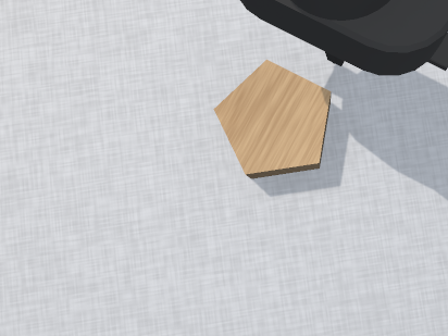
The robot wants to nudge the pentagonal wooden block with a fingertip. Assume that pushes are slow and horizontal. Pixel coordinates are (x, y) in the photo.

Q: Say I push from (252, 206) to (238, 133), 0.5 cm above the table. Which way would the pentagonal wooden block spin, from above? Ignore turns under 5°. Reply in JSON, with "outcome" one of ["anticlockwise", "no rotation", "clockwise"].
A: {"outcome": "clockwise"}
